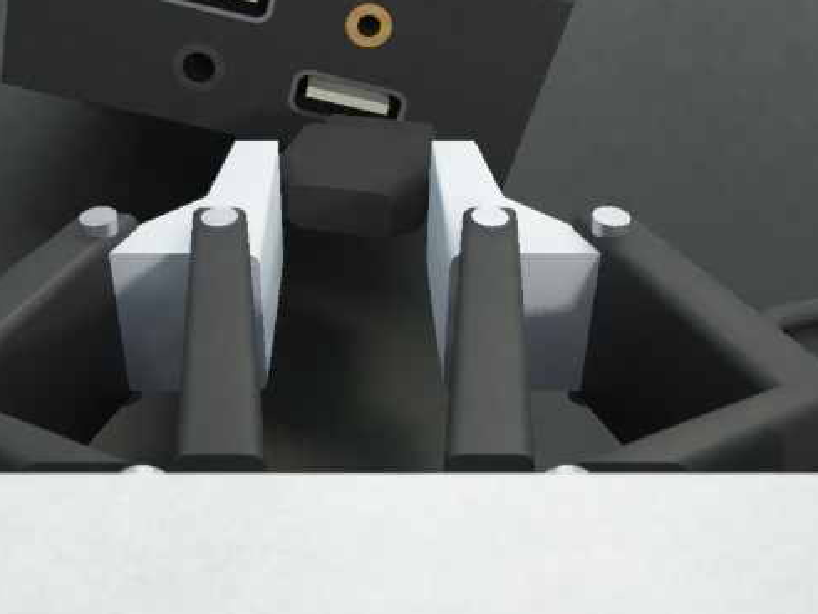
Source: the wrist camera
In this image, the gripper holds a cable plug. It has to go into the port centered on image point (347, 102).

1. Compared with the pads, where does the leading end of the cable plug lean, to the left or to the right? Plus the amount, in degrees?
14° right
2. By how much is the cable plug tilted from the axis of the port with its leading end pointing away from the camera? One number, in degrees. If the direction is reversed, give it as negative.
4
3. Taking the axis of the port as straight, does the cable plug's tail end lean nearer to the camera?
Yes
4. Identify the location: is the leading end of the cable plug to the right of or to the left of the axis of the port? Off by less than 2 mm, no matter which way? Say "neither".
Right
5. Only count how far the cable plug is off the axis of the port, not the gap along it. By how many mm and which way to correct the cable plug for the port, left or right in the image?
6 mm left
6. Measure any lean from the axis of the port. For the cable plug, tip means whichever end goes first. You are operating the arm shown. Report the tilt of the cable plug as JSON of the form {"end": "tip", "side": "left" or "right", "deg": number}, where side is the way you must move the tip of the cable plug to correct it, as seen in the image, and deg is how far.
{"end": "tip", "side": "left", "deg": 13}
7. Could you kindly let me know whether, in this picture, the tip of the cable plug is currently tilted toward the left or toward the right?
The tip is tilted toward the right.
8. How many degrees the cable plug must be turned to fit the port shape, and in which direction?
14° clockwise
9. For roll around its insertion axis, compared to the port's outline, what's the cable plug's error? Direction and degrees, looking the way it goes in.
Counterclockwise 14°
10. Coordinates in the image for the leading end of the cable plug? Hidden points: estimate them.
[380, 136]
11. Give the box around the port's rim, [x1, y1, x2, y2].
[291, 72, 403, 131]
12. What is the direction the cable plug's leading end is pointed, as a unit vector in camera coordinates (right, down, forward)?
[0.23, -0.39, 0.89]
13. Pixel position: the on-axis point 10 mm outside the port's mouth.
[347, 124]
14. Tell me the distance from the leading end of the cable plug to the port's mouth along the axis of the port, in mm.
14
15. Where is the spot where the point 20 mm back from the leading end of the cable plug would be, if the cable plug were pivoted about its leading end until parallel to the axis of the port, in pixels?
[383, 191]
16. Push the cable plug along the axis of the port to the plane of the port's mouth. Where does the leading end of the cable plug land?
[378, 104]
